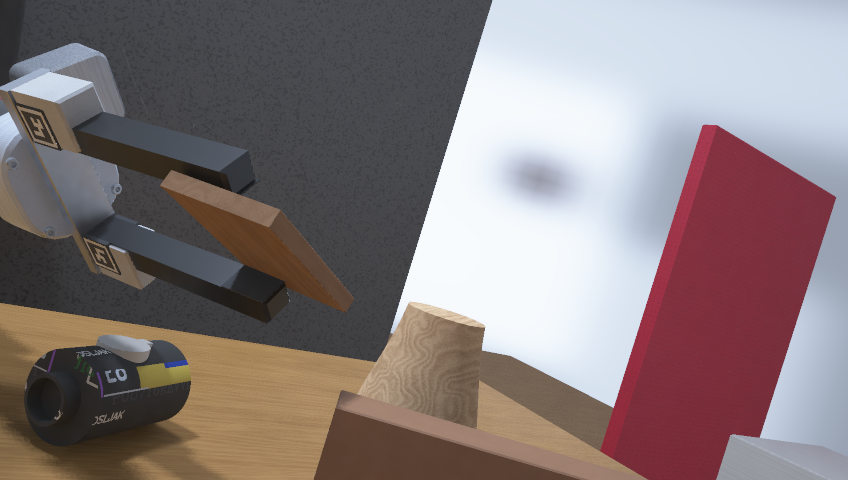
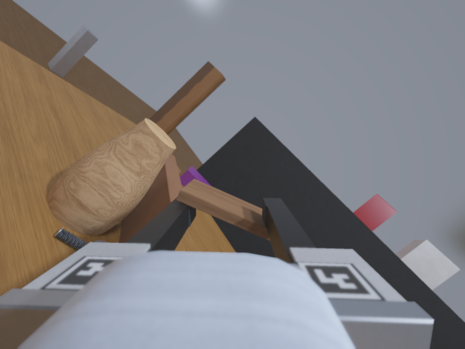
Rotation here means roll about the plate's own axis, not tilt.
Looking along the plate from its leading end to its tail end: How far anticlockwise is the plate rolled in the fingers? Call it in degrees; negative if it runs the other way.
23.4
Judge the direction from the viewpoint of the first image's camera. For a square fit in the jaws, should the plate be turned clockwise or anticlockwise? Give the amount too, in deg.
23.4° clockwise
